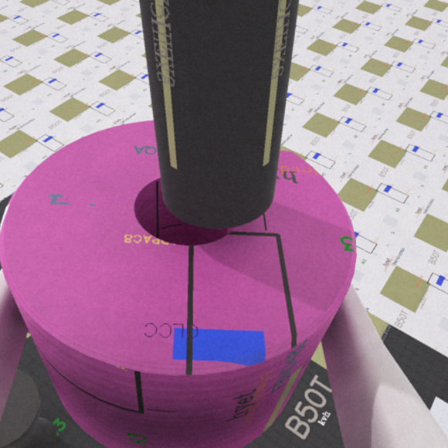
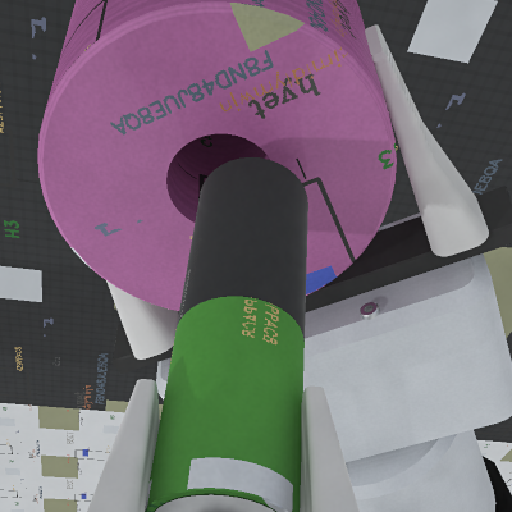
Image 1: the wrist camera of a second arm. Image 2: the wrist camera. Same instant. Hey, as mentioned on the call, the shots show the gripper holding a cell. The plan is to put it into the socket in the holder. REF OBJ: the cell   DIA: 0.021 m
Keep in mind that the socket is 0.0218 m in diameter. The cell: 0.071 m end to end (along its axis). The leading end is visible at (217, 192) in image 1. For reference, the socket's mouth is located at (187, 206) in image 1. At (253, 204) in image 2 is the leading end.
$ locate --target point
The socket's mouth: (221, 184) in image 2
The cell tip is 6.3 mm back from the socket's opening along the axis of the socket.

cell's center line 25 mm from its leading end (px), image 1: (218, 54)
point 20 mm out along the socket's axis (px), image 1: (192, 116)
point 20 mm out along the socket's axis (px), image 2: (222, 250)
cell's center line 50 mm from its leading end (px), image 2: (232, 411)
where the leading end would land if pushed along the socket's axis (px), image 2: (252, 184)
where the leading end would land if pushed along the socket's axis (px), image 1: (214, 217)
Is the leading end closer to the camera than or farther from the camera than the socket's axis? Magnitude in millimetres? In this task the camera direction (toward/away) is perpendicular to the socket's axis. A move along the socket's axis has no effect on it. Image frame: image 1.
closer, 2.3 mm
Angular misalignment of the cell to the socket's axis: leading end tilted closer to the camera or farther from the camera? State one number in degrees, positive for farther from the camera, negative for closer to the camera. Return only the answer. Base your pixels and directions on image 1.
-1
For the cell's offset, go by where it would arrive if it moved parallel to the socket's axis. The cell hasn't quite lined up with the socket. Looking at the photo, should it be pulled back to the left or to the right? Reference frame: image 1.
It should be pulled back to the left.
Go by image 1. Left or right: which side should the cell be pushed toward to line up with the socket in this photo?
left
